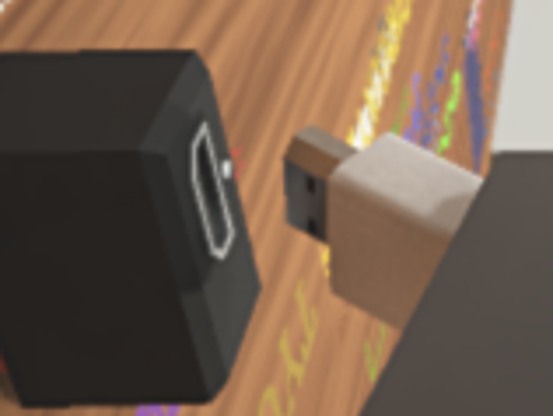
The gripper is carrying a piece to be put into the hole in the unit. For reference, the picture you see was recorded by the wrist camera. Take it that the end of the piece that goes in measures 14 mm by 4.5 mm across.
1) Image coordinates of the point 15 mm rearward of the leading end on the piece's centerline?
(399, 235)
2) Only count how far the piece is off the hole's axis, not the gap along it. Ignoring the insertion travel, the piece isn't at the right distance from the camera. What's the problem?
It's too far from the camera.
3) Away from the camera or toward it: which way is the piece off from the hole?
away
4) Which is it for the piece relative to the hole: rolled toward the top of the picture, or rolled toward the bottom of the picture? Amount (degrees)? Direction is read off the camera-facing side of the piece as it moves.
0 degrees
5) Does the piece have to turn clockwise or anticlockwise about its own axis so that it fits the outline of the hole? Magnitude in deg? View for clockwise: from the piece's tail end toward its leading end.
0 degrees
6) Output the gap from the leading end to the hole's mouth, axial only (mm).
8.9 mm
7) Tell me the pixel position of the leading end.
(296, 180)
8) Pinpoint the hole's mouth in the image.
(210, 197)
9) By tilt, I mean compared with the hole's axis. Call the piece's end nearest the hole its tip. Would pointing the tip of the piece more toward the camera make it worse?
No
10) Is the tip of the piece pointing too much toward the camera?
No
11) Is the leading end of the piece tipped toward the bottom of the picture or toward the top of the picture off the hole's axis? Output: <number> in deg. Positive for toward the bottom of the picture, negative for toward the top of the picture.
-25
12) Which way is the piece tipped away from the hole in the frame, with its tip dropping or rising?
rising
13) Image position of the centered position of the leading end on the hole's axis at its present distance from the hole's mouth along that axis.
(291, 196)
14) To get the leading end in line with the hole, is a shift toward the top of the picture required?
no
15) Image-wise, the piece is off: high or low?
High
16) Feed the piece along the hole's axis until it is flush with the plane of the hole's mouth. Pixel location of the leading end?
(217, 181)
